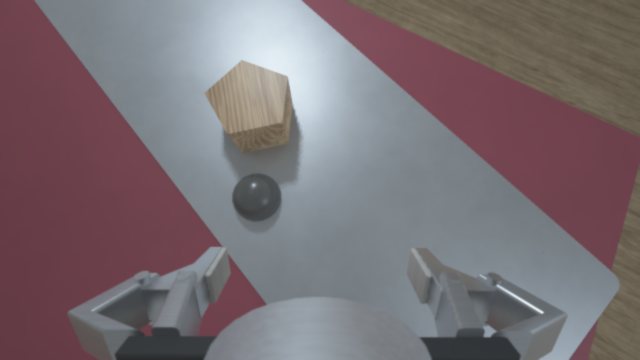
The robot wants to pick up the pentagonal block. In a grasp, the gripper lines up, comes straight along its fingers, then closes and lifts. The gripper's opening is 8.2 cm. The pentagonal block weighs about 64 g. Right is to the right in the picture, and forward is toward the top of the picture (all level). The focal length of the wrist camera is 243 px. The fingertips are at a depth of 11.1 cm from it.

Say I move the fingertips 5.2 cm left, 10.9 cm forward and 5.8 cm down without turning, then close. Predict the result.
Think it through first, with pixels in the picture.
Open fingertips: (203, 114) and (305, 115)
Their height above the table: 2.5 cm
Way in: clear.
The fingers overlap it by 2.0 cm from their tips.
Width at the pads: 5.8 cm
Once gripped, the pads press on it about 20° from head-on.
Weight: about 64 g
Center of mass: (254, 109)
The pads can hold that.
Answer: It's held firmly, and lifts cleanly.

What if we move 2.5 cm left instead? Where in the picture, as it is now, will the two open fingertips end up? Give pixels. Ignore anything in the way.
(173, 260) and (352, 261)

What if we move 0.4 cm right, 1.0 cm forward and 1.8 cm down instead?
(249, 239) and (401, 240)

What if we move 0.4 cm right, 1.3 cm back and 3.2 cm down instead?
(253, 282) and (396, 282)

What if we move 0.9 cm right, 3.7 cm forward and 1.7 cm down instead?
(261, 189) and (406, 190)
